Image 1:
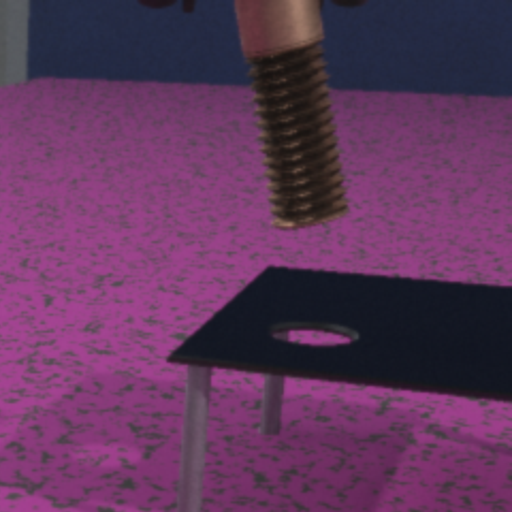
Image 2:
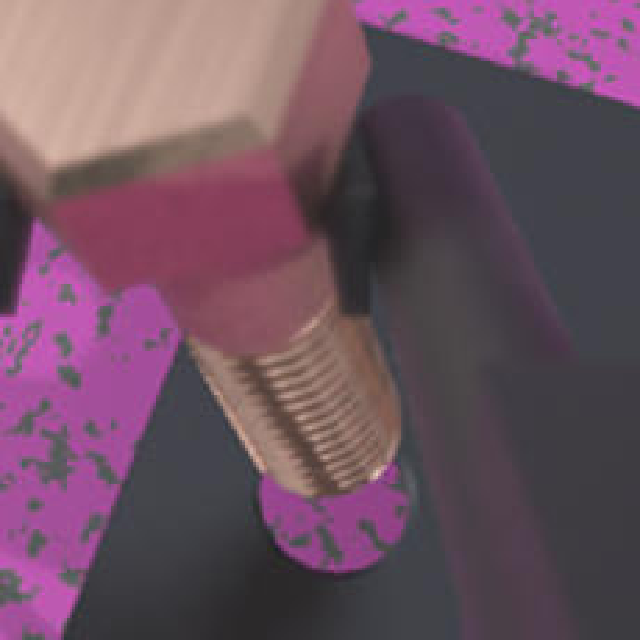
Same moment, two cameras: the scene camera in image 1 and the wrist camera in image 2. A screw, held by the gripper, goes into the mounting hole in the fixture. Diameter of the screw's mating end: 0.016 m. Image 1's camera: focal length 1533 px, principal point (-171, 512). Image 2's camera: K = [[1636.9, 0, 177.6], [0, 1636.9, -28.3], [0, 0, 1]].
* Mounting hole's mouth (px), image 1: (312, 332)
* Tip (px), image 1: (311, 219)
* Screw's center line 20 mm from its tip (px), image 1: (295, 122)
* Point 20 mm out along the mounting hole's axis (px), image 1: (322, 239)
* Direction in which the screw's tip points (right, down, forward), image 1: [0.25, 0.92, 0.31]
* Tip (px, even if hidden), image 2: (325, 424)
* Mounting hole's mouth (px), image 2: (334, 493)
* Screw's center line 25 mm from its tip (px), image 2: (276, 320)
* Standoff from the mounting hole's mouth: 24.3 mm
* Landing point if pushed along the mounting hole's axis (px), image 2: (310, 503)
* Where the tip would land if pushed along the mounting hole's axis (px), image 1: (299, 333)
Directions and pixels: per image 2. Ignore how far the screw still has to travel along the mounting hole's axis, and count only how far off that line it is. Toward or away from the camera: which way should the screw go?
Away from the camera
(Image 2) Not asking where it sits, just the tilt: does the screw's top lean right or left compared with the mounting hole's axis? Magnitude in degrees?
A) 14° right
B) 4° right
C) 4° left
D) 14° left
D
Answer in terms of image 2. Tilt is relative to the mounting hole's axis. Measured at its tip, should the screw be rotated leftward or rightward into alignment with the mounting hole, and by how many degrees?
Leftward, 14°
